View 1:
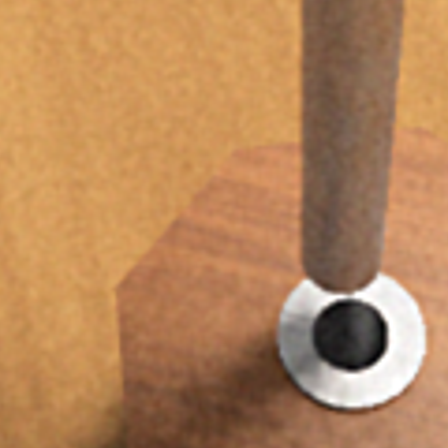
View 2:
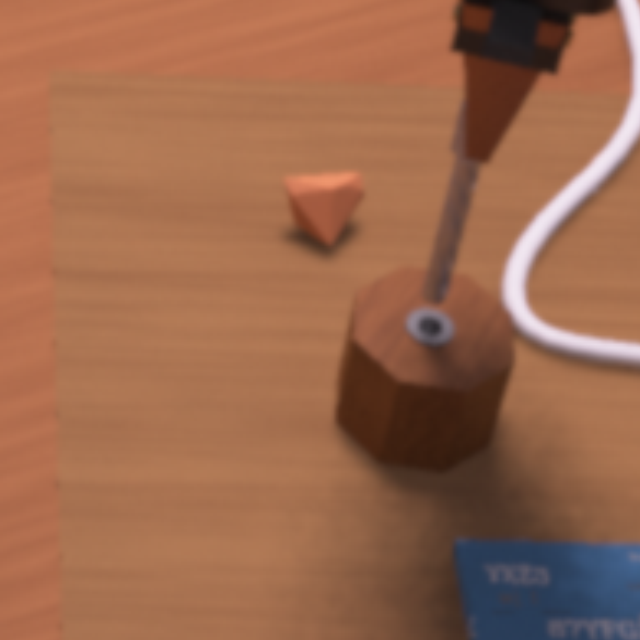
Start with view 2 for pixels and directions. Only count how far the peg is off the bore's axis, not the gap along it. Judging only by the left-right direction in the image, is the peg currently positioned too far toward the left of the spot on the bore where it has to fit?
Yes

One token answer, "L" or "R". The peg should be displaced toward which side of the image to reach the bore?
R

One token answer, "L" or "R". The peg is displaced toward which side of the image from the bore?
L

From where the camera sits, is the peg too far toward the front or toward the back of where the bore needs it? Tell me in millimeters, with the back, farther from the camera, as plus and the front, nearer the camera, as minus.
-1.3 mm

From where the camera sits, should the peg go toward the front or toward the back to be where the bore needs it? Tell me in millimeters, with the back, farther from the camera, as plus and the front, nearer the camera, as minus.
+1.3 mm

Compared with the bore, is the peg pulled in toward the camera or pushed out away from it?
Pulled in
